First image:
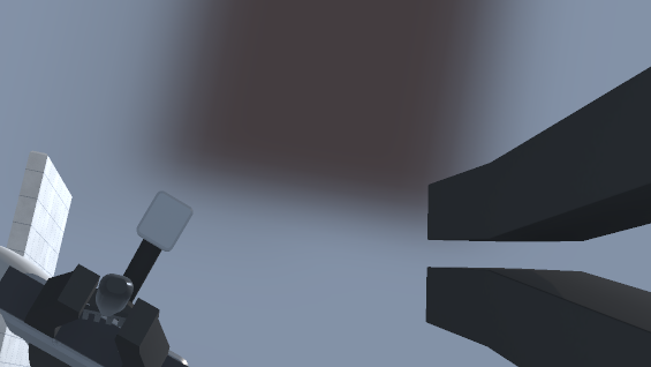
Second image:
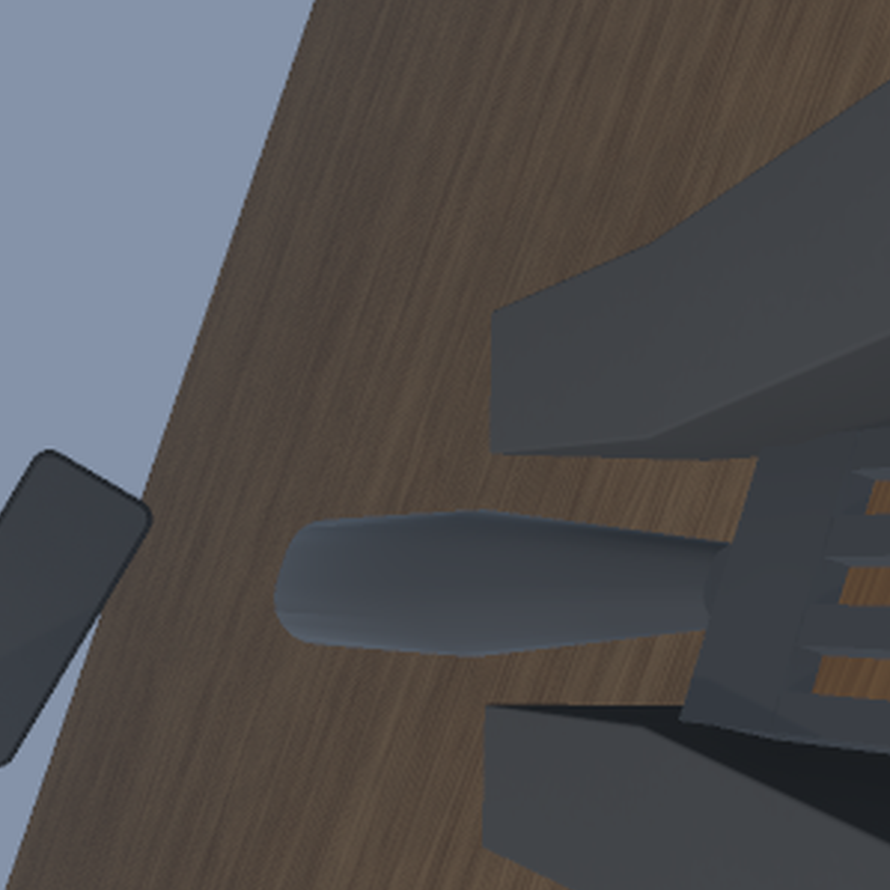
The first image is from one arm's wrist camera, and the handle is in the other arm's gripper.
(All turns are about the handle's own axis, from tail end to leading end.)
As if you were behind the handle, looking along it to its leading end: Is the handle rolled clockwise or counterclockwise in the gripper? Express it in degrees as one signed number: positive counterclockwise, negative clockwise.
-17
